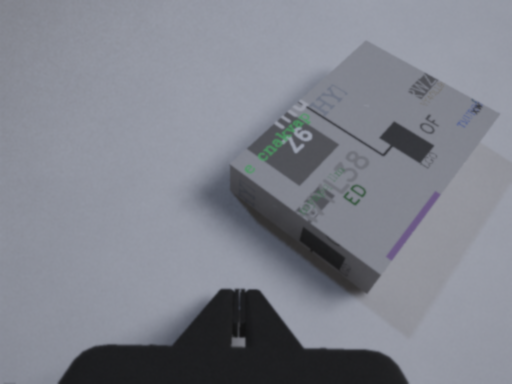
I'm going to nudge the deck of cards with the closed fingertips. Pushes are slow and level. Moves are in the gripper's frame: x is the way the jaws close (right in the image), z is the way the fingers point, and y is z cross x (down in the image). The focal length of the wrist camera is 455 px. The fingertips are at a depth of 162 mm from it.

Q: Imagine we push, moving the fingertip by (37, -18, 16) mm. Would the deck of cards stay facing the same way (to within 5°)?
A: No

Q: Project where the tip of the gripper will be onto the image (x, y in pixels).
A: (337, 236)

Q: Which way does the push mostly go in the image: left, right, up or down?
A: right

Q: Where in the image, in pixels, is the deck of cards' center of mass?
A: (366, 151)

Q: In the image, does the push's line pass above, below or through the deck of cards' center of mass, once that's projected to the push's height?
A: Below it
